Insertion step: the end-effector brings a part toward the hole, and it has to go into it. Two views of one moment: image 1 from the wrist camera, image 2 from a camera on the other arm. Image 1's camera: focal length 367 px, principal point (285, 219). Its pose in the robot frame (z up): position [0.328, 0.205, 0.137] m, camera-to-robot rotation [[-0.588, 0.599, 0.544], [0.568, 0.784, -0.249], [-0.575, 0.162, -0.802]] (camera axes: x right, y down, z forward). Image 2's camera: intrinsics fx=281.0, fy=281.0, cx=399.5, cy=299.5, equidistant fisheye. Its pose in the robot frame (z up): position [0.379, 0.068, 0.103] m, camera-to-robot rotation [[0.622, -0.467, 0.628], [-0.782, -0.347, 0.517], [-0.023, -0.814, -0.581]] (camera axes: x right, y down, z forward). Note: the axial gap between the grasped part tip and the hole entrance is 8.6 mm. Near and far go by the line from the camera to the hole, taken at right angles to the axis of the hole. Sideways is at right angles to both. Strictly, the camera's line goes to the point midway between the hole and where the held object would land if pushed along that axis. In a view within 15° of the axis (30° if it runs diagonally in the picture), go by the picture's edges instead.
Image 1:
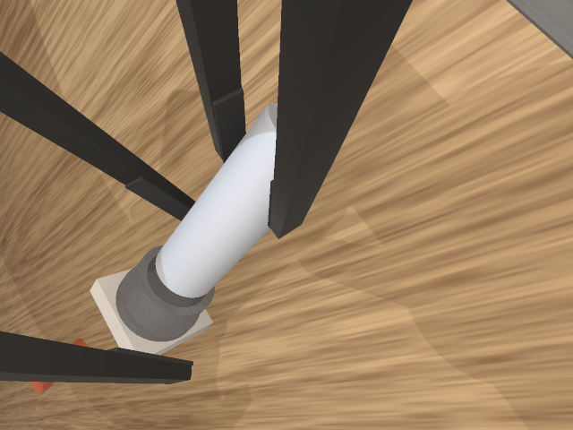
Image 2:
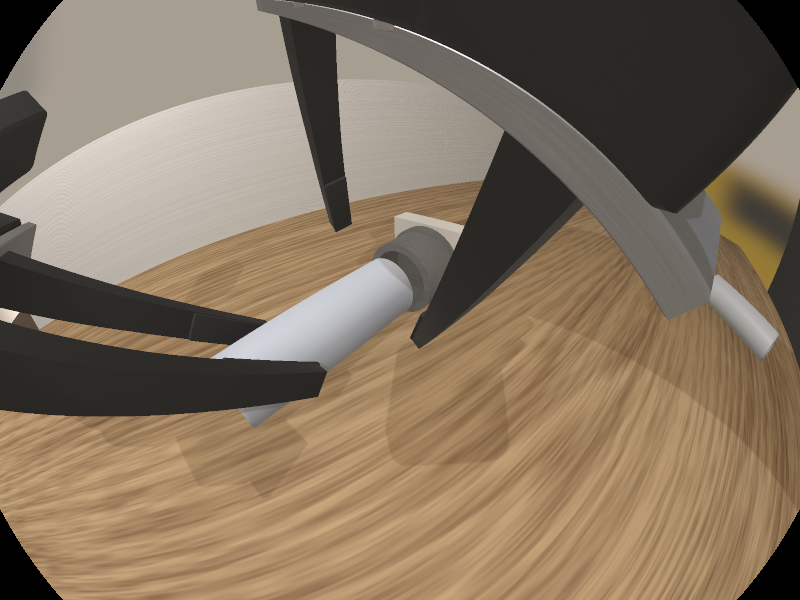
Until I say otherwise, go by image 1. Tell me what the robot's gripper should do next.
It's lined up and straight, so guide it straight in.
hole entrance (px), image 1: (179, 278)
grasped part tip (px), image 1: (186, 269)
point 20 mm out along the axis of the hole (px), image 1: (197, 256)
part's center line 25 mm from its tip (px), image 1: (210, 240)
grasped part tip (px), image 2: (388, 286)
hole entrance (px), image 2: (399, 279)
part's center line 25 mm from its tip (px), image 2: (354, 309)
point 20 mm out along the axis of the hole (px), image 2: (374, 296)
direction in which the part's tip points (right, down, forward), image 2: [0.63, -0.46, 0.63]
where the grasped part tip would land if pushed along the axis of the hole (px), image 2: (399, 279)
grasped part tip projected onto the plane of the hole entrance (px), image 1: (179, 278)
